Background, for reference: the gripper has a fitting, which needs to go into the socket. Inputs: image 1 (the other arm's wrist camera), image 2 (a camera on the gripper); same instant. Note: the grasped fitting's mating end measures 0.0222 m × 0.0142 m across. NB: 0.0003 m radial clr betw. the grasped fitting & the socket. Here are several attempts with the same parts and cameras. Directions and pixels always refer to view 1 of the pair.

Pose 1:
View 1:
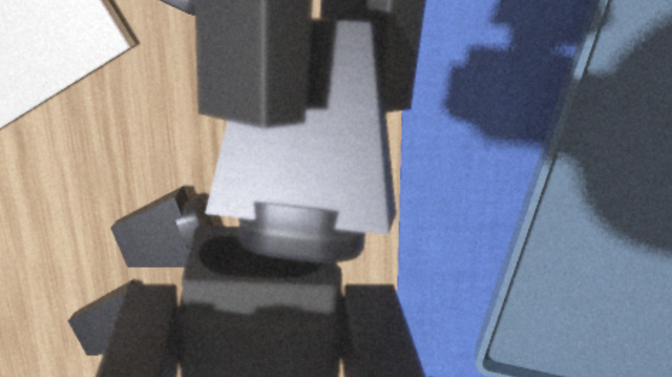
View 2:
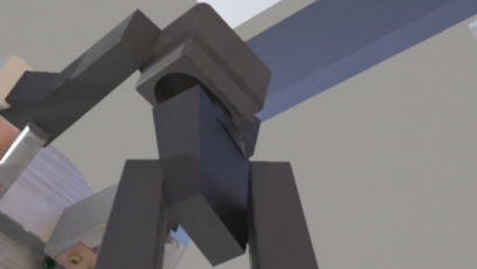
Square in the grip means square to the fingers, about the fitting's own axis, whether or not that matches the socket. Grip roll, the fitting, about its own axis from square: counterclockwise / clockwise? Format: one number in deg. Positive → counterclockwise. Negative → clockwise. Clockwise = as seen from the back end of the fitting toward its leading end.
31
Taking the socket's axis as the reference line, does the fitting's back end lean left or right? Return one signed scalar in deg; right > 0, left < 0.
2
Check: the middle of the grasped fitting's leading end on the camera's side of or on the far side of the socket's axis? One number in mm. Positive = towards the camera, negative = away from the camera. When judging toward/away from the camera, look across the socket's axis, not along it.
0.6
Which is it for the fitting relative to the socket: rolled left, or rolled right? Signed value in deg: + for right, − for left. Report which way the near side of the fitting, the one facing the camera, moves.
-12

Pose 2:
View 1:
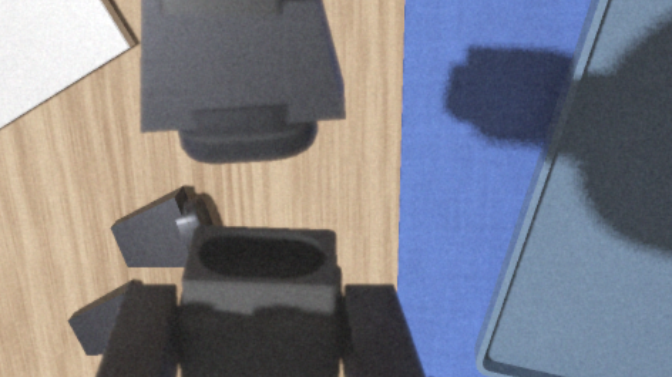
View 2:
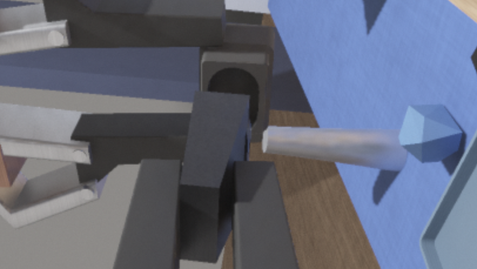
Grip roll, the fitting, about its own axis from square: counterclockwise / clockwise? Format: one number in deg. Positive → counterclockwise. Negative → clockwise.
-1
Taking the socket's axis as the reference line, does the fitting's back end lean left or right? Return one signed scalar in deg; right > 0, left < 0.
-6
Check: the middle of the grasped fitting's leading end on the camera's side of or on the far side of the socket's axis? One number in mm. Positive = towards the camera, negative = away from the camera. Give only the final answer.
0.8
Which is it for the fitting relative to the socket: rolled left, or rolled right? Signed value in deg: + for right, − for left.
0

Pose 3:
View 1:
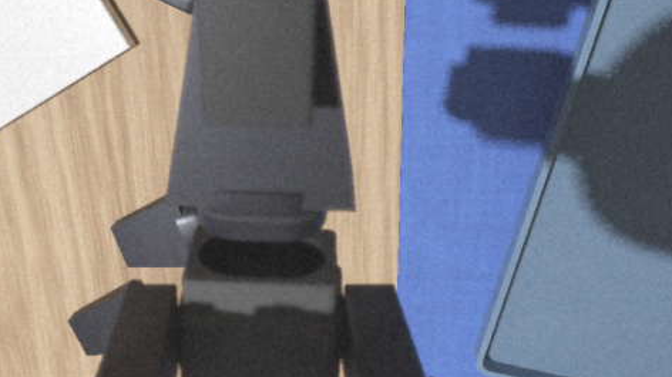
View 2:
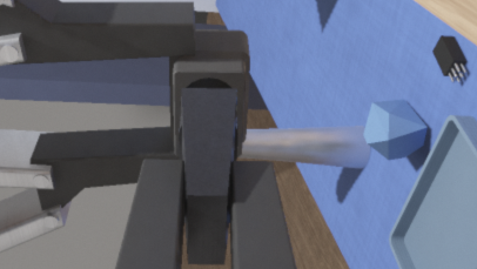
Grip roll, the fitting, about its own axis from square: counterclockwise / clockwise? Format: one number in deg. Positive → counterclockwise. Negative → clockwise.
0
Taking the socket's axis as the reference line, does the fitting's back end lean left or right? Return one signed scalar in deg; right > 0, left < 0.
0
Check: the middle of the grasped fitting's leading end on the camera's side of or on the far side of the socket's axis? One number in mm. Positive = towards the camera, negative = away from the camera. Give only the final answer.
0.0
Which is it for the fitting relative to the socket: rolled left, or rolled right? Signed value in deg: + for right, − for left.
0

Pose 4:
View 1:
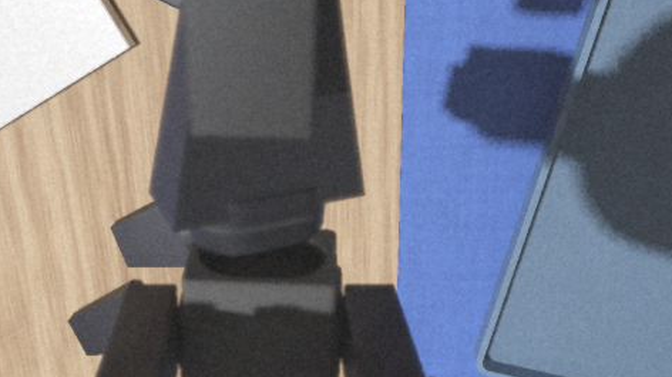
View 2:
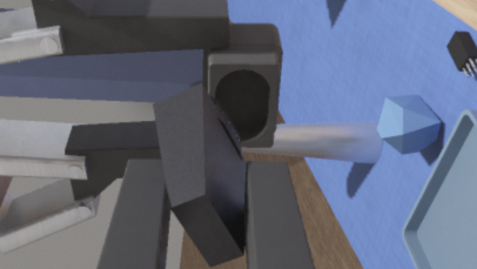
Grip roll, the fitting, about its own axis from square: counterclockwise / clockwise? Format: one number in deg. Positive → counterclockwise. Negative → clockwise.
27
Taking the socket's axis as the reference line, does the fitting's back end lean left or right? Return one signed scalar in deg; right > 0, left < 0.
1
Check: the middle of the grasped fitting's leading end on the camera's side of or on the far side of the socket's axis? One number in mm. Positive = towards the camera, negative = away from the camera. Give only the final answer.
9.6
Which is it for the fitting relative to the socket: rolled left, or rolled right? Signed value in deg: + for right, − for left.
27

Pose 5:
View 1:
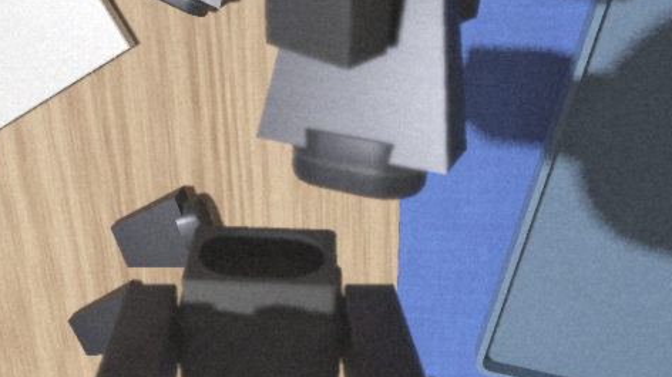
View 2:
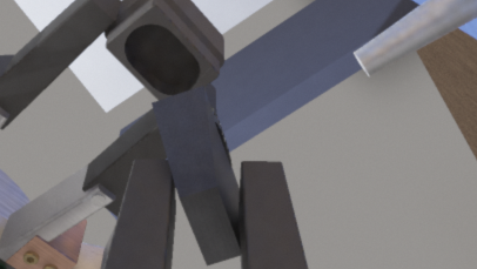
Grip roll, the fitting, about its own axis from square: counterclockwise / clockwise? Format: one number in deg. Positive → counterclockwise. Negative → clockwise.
18
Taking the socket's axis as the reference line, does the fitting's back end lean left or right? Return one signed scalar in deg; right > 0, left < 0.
2
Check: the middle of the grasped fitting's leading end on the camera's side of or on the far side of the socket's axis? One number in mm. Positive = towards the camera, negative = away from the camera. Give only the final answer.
1.4
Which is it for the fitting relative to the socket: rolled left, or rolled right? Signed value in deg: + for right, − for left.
-23

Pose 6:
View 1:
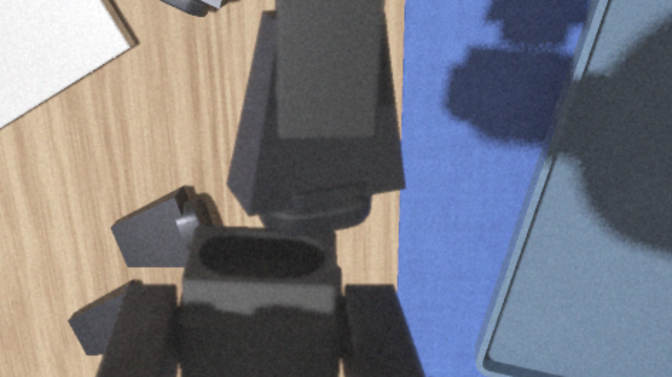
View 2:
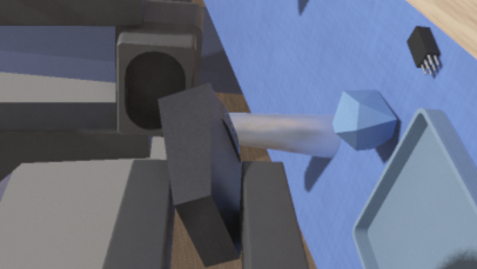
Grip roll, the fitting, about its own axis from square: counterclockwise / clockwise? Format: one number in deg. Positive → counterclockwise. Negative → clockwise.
20
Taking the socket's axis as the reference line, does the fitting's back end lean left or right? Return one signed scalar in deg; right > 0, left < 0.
0
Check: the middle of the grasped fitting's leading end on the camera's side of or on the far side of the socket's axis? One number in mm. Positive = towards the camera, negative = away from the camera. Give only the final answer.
-13.0
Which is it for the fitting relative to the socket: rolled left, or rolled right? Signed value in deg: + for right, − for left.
24
